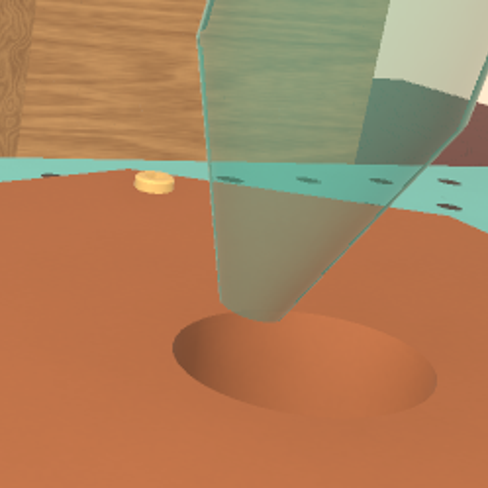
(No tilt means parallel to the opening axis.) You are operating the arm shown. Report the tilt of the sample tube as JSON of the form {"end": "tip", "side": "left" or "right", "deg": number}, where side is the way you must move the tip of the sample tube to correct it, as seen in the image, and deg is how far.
{"end": "tip", "side": "right", "deg": 11}

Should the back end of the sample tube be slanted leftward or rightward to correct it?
It should be slanted leftward.

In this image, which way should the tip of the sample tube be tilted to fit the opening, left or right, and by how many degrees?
Right, 11 degrees

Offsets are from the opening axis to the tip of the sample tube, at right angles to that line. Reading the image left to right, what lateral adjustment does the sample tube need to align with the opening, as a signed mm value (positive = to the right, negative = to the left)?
+5.9 mm

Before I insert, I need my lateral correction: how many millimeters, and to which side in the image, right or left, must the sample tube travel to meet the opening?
5.9 mm, right
